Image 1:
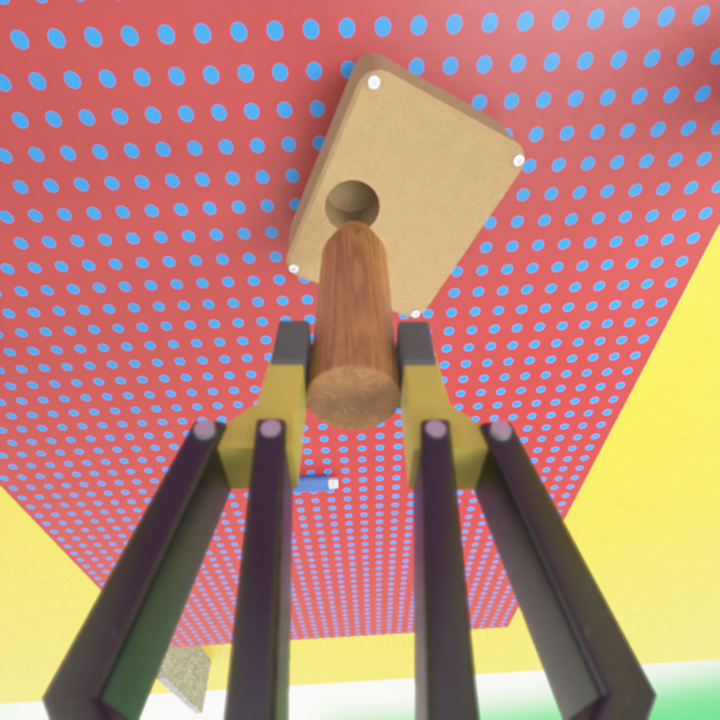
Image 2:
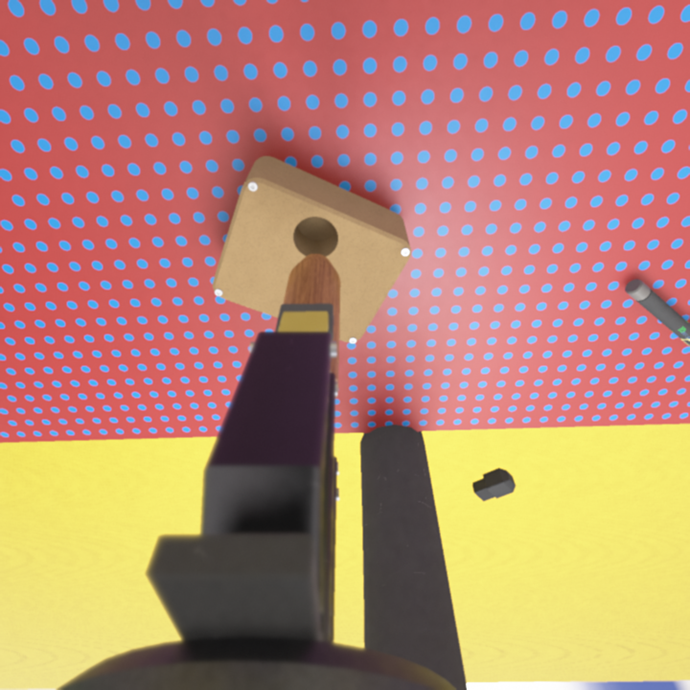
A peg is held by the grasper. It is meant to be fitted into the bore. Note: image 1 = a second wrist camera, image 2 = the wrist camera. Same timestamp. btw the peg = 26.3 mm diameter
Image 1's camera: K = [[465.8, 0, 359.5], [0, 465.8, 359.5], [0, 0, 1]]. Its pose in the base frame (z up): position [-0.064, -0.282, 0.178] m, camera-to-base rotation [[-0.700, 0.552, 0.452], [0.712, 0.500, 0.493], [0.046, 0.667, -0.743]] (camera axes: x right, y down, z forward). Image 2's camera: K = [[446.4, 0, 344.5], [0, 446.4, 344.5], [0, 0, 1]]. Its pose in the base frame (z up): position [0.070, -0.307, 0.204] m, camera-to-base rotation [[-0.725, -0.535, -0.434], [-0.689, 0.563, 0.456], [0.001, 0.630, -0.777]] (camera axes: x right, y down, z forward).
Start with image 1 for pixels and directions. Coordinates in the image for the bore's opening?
(352, 207)
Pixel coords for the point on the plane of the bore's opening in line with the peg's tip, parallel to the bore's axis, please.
(351, 203)
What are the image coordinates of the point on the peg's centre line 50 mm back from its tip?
(354, 308)
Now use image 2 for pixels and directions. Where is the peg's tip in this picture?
(316, 268)
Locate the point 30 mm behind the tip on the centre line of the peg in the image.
(312, 297)
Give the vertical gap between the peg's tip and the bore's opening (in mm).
37.3 mm
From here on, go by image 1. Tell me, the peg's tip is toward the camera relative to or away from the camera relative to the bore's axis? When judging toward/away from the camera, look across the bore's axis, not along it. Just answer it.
toward
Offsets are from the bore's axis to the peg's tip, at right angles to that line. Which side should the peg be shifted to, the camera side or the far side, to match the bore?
The far side, 2.1 mm.
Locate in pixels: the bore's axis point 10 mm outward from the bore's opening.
(353, 216)
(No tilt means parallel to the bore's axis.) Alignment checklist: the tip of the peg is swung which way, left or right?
right
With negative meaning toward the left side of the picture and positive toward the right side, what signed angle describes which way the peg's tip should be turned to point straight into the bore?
-2°
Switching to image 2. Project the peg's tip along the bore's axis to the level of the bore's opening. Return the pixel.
(319, 237)
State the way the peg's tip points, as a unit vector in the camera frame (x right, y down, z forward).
[0.00, -0.60, 0.80]
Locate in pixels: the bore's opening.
(315, 238)
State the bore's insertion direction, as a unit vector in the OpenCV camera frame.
[0.00, -0.63, 0.78]
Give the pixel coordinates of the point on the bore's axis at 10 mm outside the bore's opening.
(314, 246)
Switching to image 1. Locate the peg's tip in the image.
(354, 239)
